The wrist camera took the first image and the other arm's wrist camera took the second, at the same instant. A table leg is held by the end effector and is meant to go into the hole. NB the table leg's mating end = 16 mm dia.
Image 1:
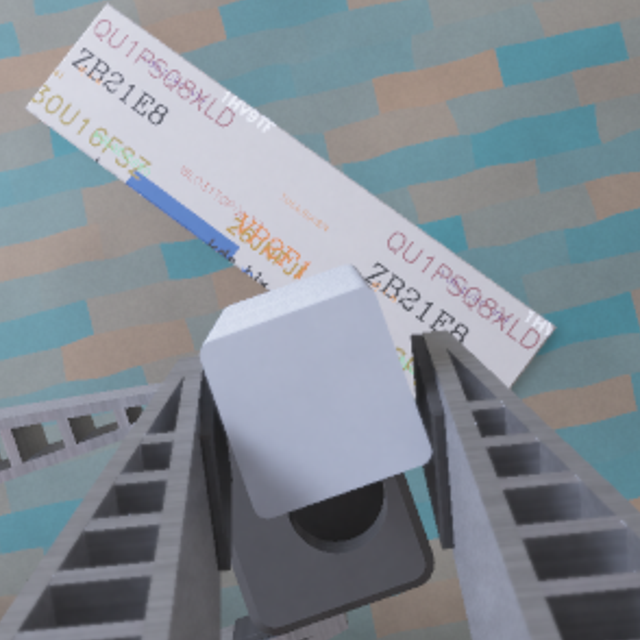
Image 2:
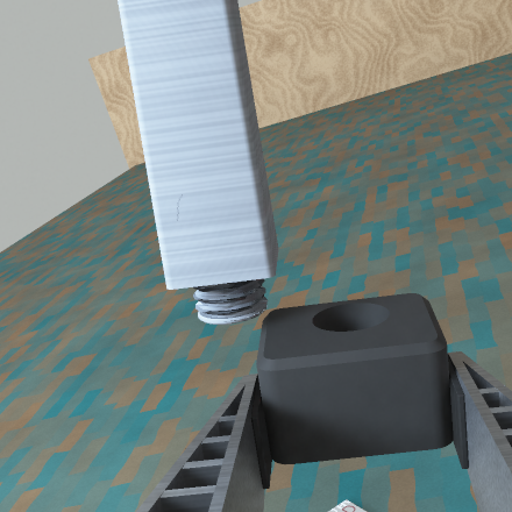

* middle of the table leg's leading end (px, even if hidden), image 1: (310, 349)
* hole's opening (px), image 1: (336, 503)
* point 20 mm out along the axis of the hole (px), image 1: (339, 525)
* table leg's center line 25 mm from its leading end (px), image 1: (311, 359)
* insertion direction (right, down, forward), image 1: [0.04, 0.00, 1.00]
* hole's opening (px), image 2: (350, 316)
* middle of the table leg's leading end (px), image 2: (233, 312)
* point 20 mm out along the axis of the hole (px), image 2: (340, 225)
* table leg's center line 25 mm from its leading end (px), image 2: (214, 200)
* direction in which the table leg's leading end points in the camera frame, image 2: [0.13, 0.93, 0.35]
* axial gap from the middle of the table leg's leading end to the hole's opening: 2.5 mm
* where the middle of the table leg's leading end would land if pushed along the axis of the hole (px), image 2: (234, 322)
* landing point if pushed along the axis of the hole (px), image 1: (310, 348)

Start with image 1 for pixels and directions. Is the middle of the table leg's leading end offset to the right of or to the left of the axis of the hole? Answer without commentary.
left

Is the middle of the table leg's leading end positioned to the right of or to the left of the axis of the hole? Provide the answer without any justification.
left

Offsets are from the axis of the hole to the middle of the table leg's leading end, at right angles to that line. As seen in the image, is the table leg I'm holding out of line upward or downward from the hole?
upward

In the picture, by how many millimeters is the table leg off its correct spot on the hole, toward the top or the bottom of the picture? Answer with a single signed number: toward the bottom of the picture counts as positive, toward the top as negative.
-25.5 mm
